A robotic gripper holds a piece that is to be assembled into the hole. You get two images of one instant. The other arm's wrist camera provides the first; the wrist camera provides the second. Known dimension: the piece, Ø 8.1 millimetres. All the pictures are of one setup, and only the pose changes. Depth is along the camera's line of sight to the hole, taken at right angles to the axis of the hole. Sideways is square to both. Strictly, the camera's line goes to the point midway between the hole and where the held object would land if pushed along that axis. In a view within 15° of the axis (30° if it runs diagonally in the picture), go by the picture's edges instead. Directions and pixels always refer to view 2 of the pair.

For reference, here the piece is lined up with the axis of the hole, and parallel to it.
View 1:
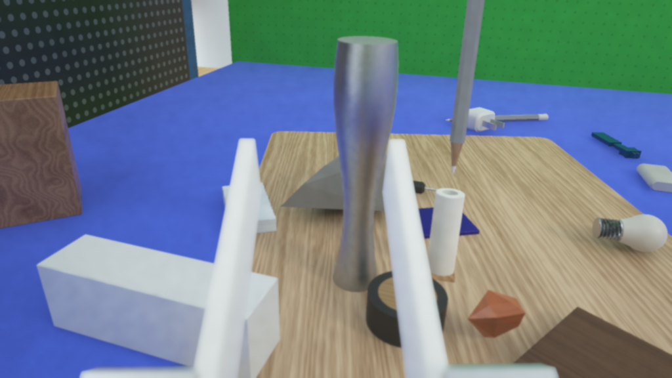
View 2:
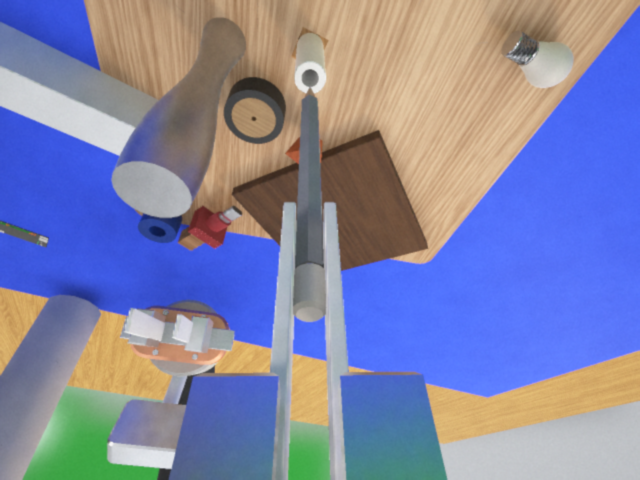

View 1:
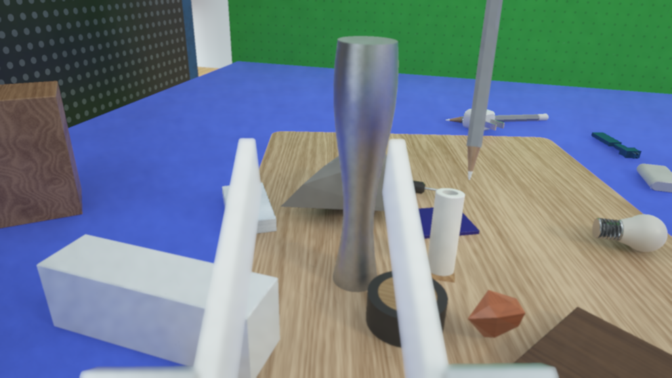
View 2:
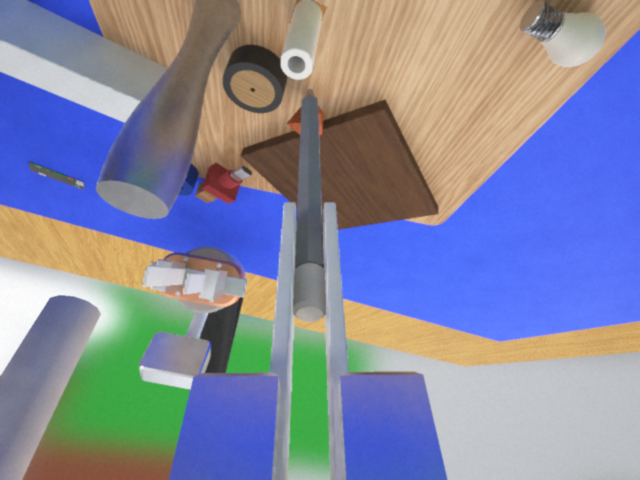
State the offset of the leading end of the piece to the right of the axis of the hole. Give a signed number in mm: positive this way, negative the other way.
+8.5

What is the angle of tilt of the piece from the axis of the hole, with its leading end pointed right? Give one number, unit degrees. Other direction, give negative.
-3

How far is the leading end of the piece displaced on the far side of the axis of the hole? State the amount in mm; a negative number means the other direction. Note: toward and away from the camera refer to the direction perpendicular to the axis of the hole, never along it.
+3.5
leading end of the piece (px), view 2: (310, 87)
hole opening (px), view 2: (296, 64)

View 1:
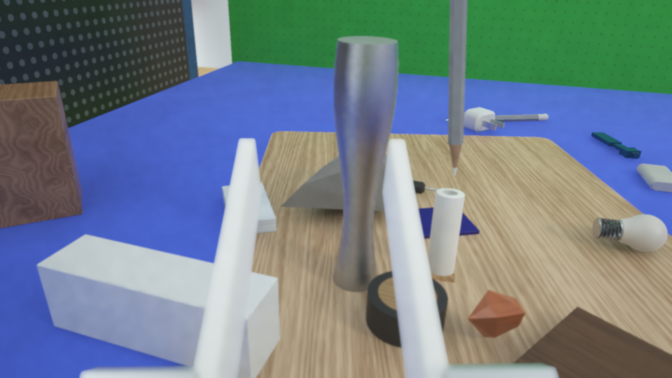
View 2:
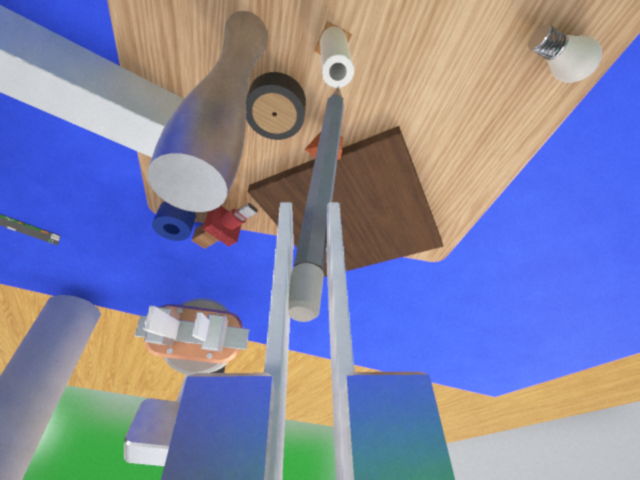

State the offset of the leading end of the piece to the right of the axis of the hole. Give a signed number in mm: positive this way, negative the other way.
-0.7

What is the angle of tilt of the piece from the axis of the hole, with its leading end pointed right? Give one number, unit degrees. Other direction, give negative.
+7

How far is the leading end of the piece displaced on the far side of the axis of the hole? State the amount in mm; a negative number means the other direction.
+2.7
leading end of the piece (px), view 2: (338, 86)
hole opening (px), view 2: (337, 71)

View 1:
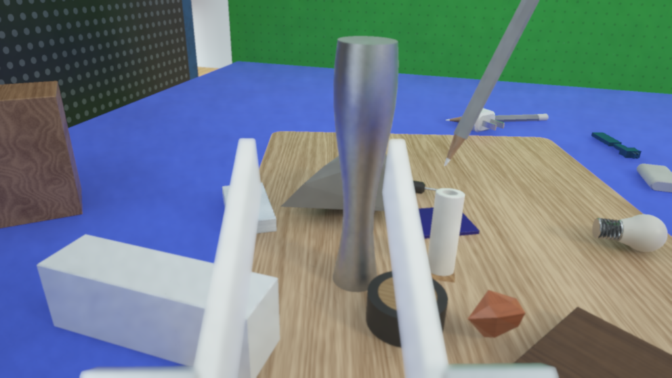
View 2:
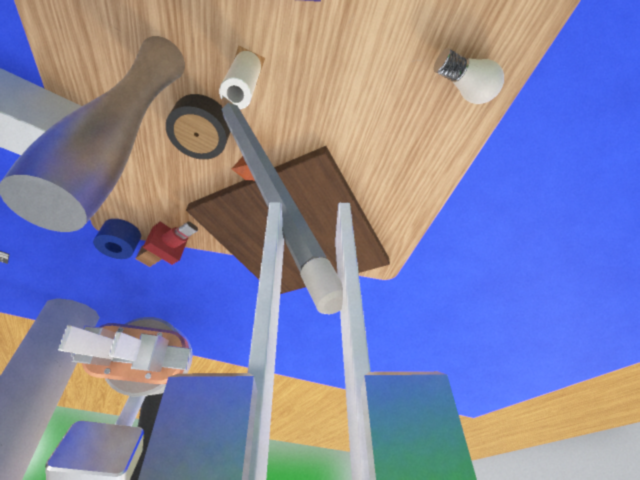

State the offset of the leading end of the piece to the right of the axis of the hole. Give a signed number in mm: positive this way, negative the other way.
-5.0

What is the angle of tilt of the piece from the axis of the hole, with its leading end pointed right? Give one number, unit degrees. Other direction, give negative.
-19

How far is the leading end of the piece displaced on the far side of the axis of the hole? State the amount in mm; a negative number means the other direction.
-2.0
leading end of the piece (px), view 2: (222, 96)
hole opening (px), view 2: (235, 94)

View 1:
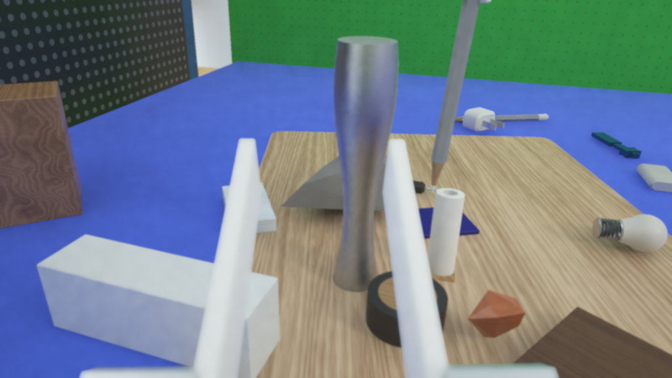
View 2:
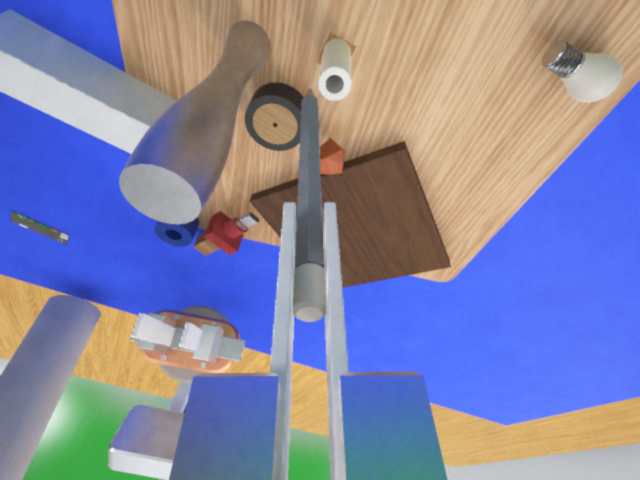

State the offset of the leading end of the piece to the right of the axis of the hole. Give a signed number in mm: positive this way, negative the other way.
-11.6

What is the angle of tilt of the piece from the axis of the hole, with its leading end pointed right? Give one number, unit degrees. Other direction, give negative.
-4

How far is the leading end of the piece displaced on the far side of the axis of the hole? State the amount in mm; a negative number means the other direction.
+2.8
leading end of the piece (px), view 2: (310, 87)
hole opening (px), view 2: (334, 84)

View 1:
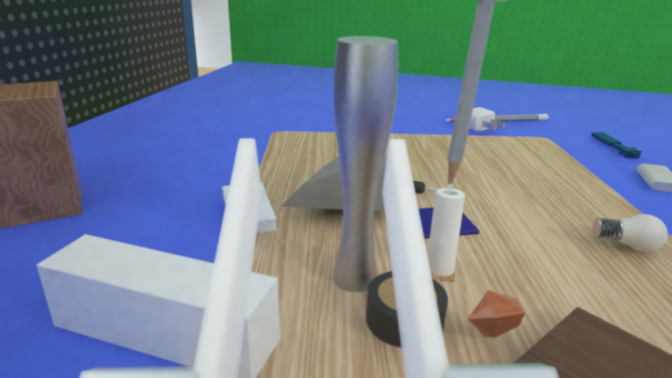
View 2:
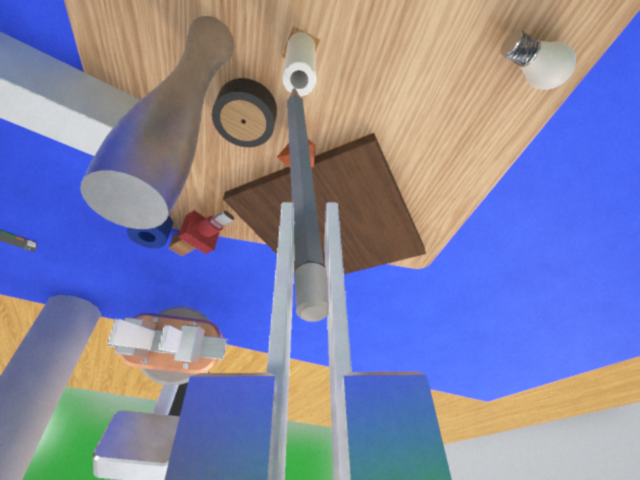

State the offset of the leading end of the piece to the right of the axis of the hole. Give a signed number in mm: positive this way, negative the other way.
-2.4

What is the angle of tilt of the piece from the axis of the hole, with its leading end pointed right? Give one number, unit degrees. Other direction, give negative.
-4

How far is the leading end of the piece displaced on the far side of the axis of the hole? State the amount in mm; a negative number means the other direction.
+3.2
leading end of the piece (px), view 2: (293, 87)
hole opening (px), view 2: (299, 79)
